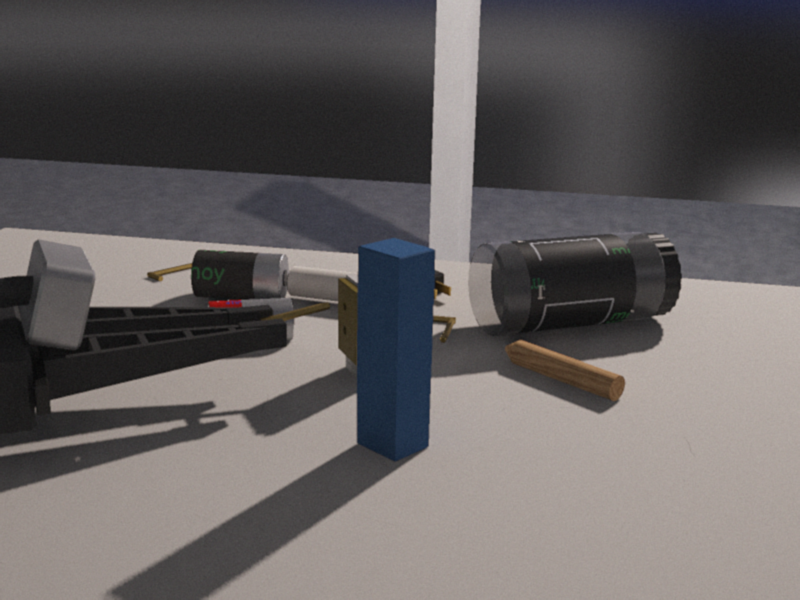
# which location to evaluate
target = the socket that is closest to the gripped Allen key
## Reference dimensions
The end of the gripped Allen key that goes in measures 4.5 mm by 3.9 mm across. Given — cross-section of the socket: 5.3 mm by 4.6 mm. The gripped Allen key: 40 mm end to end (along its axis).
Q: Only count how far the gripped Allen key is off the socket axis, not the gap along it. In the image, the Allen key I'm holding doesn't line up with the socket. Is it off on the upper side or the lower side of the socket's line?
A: upper

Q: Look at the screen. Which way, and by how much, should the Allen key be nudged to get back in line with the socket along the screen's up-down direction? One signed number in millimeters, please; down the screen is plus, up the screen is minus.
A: +1.5 mm

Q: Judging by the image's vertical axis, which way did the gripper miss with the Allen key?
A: Up

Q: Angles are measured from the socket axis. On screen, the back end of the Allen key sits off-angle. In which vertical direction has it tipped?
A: Down
